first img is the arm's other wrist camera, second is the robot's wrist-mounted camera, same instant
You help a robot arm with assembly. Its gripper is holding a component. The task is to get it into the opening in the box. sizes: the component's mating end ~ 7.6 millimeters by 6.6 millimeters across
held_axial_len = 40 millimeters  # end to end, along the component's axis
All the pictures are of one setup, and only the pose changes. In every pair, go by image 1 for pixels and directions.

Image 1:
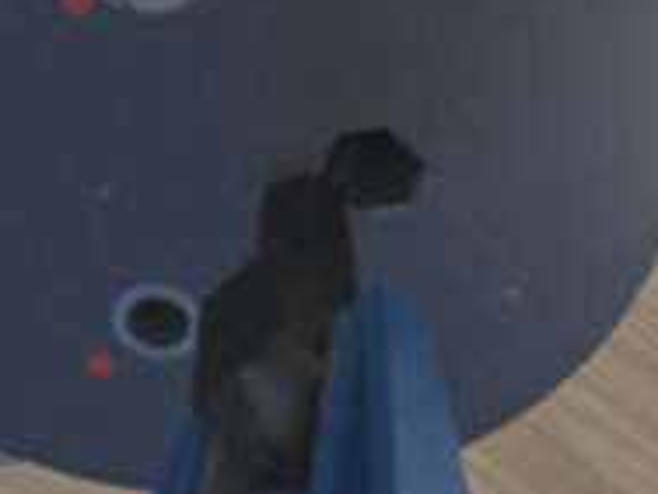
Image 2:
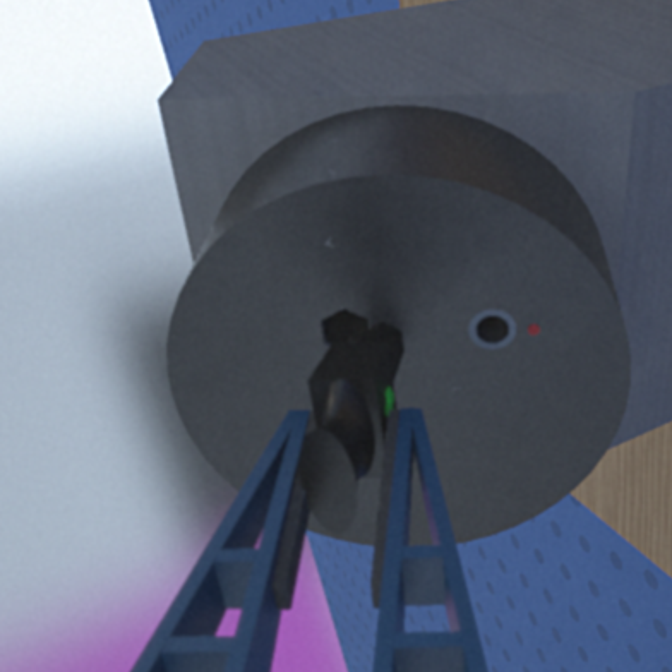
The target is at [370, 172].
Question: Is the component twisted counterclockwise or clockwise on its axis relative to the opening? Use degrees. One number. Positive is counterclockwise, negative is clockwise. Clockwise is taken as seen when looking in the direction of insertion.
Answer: +4
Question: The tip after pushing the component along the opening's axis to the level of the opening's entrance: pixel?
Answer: [301, 201]
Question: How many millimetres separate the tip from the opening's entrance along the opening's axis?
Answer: 0.7 mm

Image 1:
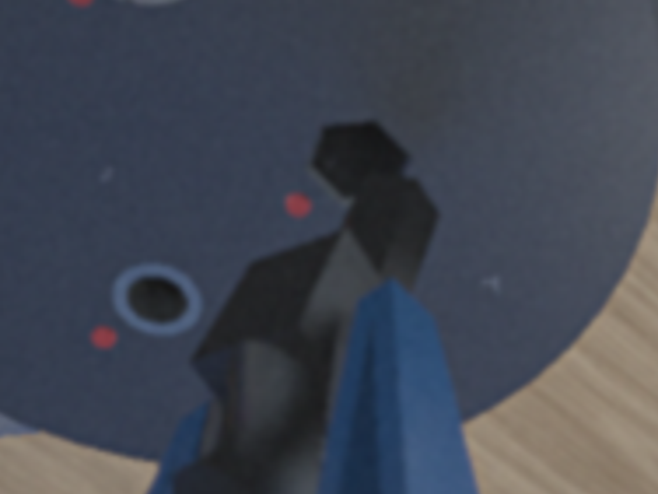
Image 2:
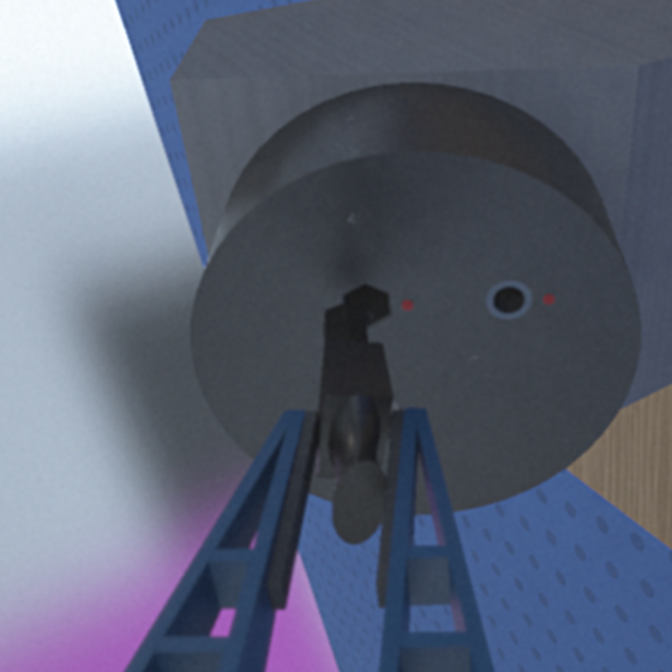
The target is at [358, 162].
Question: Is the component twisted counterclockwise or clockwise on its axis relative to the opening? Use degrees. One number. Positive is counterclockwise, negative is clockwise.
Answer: -10
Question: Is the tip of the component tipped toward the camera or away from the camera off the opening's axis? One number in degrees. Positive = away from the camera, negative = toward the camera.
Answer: -2
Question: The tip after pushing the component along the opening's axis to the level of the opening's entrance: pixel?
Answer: [405, 160]
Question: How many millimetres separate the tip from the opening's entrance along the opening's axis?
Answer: 6.9 mm

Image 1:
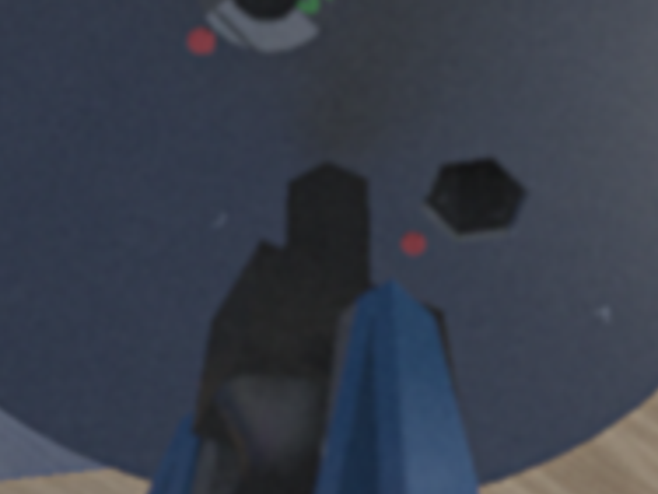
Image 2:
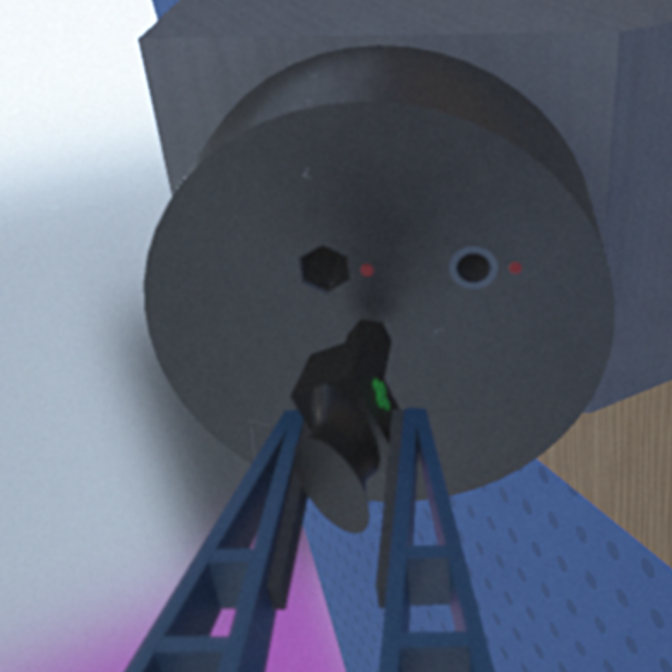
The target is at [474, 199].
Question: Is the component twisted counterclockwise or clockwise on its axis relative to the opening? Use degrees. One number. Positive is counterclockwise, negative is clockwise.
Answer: +21
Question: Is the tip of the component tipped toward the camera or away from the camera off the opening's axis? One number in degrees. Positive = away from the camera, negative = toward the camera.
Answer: -2
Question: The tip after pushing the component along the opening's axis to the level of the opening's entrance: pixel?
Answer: [332, 165]
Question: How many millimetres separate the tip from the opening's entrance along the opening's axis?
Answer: 4.6 mm

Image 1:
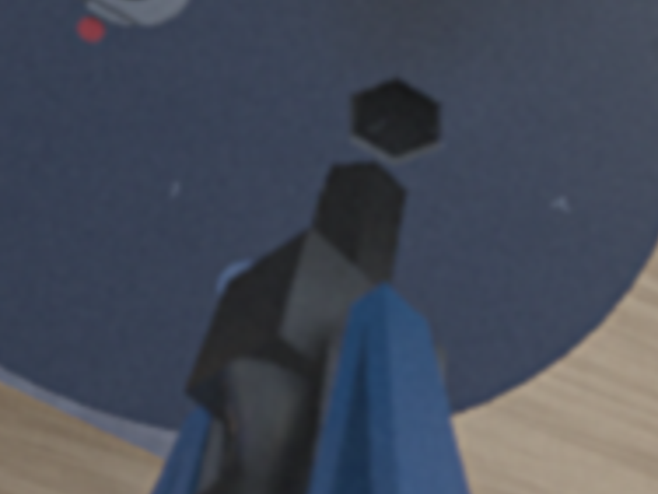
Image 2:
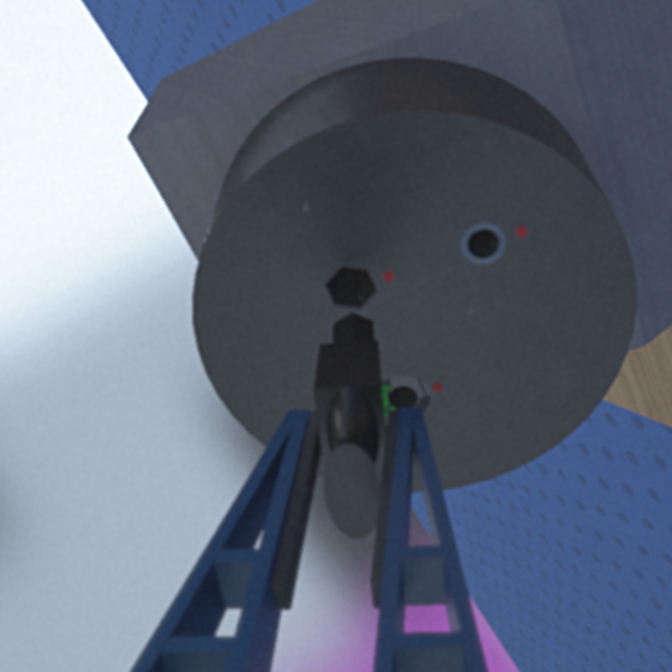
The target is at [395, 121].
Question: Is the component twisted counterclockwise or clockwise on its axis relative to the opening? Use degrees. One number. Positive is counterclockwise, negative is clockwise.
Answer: -17
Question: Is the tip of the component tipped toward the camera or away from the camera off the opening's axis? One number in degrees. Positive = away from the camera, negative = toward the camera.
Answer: 0
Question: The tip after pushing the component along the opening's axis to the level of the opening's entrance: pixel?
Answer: [379, 111]
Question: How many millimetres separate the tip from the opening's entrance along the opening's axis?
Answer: 11.4 mm

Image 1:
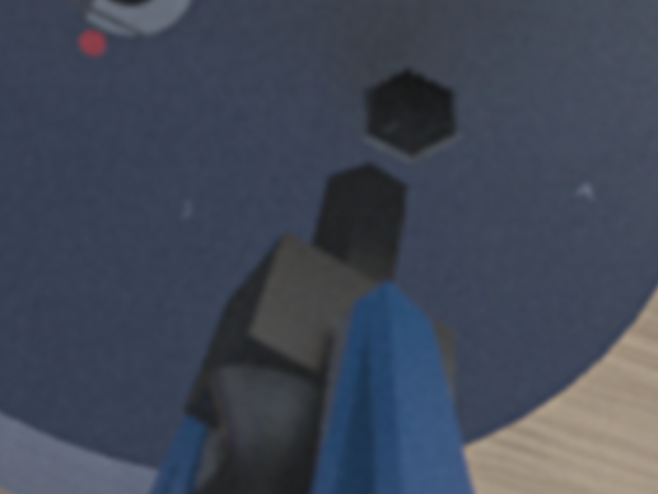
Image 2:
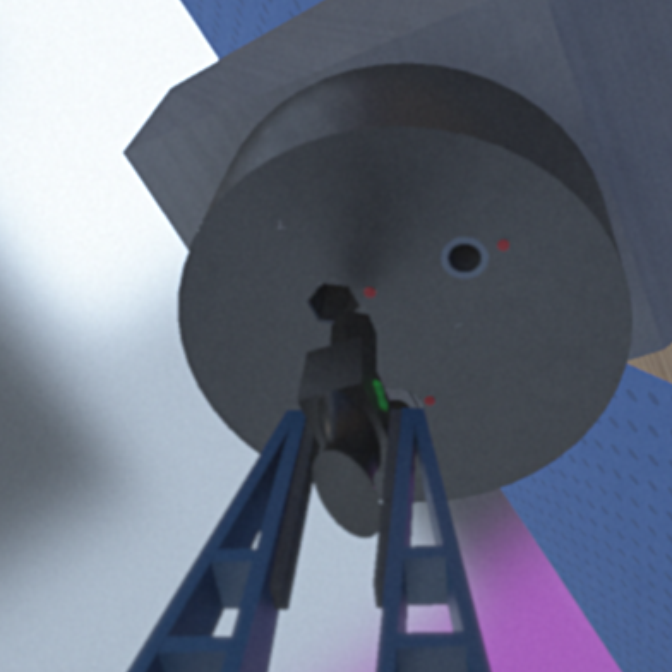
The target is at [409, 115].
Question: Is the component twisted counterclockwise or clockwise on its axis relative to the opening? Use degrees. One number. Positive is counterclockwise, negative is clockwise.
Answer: -6
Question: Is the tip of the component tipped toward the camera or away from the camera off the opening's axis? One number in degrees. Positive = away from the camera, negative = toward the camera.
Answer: -4
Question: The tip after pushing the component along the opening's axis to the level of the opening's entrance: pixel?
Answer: [374, 146]
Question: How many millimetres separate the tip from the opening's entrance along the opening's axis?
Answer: 7.9 mm

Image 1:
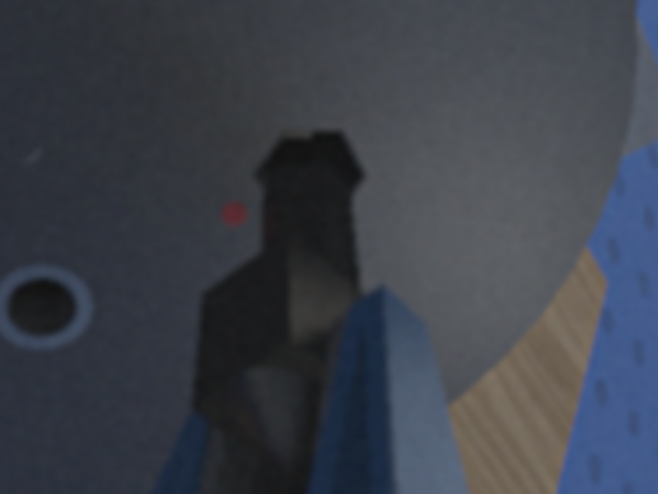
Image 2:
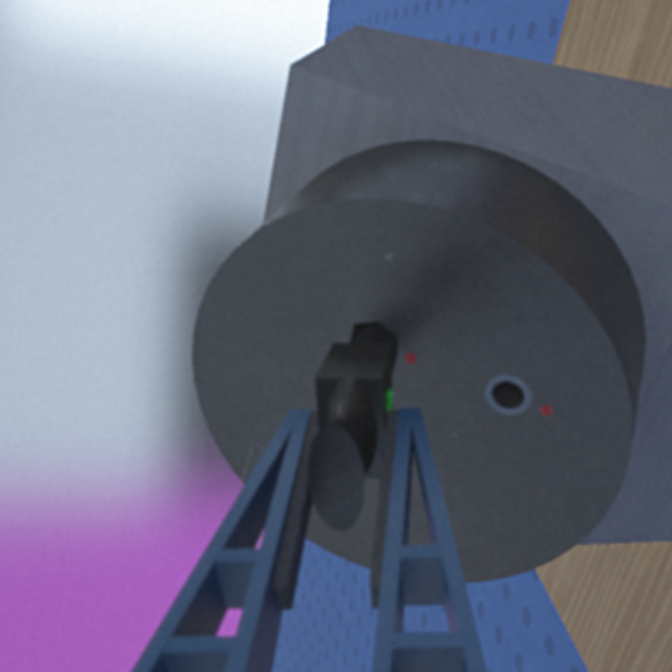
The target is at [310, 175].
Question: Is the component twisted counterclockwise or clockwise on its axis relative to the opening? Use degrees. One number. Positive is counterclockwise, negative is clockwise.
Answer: +17
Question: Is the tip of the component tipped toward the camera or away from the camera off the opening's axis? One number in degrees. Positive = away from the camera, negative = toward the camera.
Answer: -9
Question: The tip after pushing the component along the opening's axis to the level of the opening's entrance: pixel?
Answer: [304, 189]
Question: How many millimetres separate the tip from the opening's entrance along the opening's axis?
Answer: 0.9 mm
